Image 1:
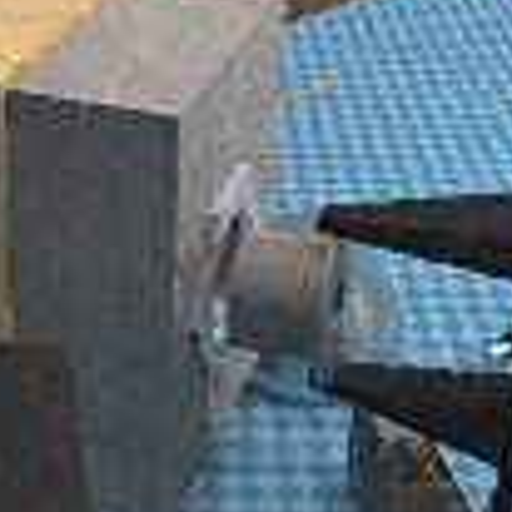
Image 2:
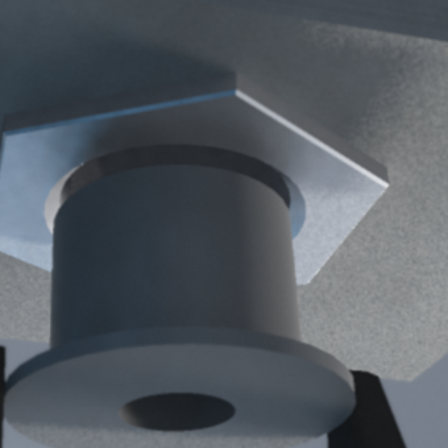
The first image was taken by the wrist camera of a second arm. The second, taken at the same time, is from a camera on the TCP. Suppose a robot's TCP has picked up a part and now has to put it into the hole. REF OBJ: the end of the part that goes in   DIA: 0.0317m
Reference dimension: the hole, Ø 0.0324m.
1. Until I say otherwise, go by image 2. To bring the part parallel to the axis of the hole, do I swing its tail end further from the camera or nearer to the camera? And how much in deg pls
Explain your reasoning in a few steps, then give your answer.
Leading end at (170, 229)
20 mm back along its center line: (175, 369)
If it were straight, that would be at (170, 368)
The difference has a component of 0.3 px further from the camera
At about 3.02 px/mm, that's 0.3 / 3.02 = 0.1 mm
Its tail end leans asin(0.1 / 20) = 0° that way
Answer: 0°
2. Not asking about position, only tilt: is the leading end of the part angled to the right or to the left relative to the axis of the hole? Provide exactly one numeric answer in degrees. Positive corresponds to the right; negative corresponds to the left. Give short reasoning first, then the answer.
Leading end at (170, 229)
20 mm back along its center line: (175, 369)
If it were straight, that would be at (170, 368)
The difference has a component of 5.3 px to the right
At about 8.02 px/mm, that's 5.3 / 8.02 = 0.7 mm
Its tail end leans asin(0.7 / 20) = 2° that way, so its leading end points to the left
Answer: -2
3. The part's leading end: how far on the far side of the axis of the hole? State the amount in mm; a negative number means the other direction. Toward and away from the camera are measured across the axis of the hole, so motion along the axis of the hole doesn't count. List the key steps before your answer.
Image 2: leading end at (170, 229), hole at (174, 218)
Image 1: leading end at (242, 288), hole at (231, 272)
Let g be the gap along the axis, d the offset away from image 2's camera, and s the offset to the right in image 2
s ≈ -0.4 mm
In image 2 it looks 1.5 mm out along the axis: 0.86 g + 0.51 d = 1.5
In image 1 it looks 3.5 mm across the axis (down is positive): -0.73 d - 0.68 s = 3.5
Solving: g = 4.4 mm, d = -4.4 mm
Answer: -4.4
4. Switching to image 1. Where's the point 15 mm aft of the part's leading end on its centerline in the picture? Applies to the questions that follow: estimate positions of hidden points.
(297, 298)
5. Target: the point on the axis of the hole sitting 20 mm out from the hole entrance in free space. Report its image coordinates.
(304, 287)
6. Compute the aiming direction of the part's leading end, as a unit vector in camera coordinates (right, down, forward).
[-0.93, -0.14, 0.35]
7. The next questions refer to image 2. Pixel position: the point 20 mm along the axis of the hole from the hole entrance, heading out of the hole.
(173, 350)
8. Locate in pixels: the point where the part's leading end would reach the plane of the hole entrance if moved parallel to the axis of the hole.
(171, 202)
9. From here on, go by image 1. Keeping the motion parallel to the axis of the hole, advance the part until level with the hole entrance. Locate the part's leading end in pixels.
(226, 285)
